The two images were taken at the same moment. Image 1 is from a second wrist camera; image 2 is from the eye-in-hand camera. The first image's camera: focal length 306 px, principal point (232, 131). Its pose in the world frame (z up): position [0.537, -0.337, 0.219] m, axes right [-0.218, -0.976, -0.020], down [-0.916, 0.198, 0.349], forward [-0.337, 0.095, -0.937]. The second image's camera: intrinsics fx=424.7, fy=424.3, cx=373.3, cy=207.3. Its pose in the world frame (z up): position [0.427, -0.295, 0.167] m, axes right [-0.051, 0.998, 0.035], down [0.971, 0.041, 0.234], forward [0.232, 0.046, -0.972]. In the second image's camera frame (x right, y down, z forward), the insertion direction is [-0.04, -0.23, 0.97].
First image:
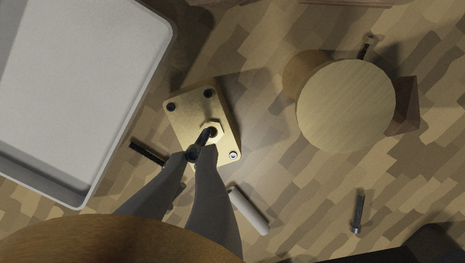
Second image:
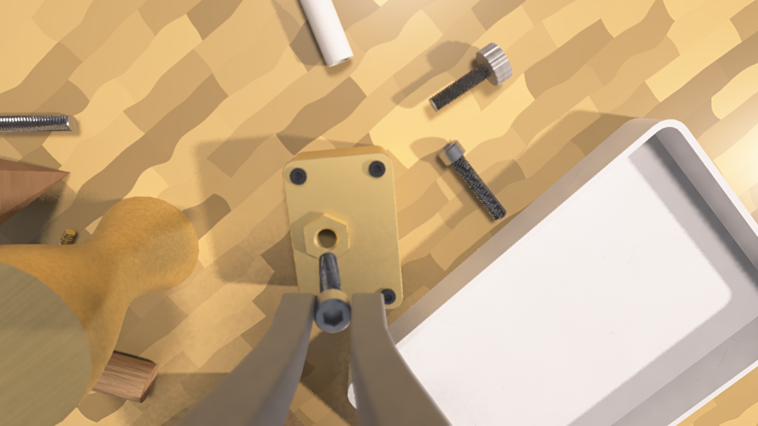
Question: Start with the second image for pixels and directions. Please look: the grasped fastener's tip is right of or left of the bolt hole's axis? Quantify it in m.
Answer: Right, 0.0019 m
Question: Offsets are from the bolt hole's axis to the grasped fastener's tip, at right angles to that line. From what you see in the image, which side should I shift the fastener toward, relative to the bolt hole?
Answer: The left
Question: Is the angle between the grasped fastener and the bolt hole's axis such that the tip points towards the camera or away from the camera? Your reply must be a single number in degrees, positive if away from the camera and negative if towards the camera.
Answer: 0
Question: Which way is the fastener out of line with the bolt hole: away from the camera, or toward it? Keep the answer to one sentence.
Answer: It is out of line away from the camera.
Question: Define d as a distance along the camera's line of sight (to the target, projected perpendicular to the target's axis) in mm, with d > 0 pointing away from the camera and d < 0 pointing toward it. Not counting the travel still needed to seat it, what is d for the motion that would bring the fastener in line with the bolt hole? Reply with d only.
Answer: -3.6
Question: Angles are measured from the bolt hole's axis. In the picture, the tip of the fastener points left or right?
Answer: left
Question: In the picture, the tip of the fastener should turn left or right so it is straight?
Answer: right
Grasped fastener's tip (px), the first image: (206, 132)
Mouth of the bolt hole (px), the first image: (211, 132)
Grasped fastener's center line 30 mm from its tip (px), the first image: (195, 151)
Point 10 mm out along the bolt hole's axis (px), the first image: (210, 137)
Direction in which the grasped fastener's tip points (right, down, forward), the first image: [0.13, -0.34, 0.93]
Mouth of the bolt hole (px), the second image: (326, 239)
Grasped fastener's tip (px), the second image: (327, 260)
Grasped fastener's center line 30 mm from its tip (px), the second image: (332, 305)
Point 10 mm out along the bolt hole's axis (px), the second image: (324, 248)
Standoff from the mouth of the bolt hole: 0.0096 m
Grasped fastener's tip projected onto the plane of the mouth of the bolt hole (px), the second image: (329, 250)
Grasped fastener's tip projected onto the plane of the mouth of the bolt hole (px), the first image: (208, 127)
